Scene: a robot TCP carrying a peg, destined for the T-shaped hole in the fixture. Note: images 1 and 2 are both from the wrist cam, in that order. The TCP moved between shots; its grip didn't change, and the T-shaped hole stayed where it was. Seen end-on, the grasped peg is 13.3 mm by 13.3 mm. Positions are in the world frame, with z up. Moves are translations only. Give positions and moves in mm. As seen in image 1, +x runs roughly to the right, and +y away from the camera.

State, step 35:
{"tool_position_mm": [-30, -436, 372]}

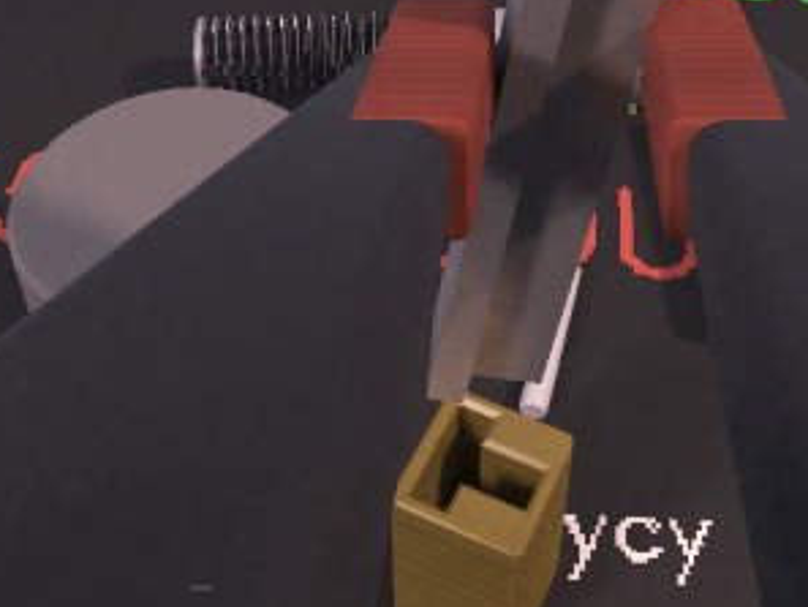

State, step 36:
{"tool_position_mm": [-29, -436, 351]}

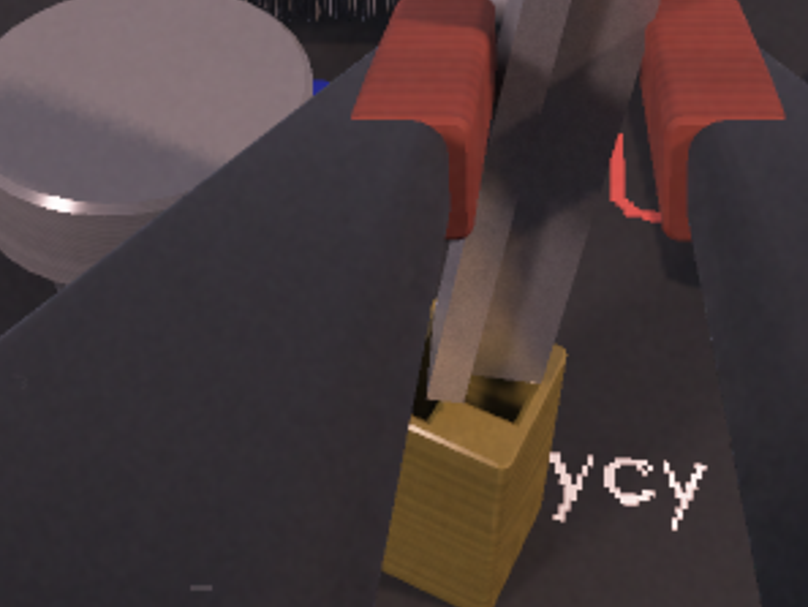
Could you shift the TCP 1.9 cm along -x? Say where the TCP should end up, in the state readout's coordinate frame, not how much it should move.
[-48, -436, 351]
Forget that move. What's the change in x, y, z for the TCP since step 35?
[1, 0, -21]
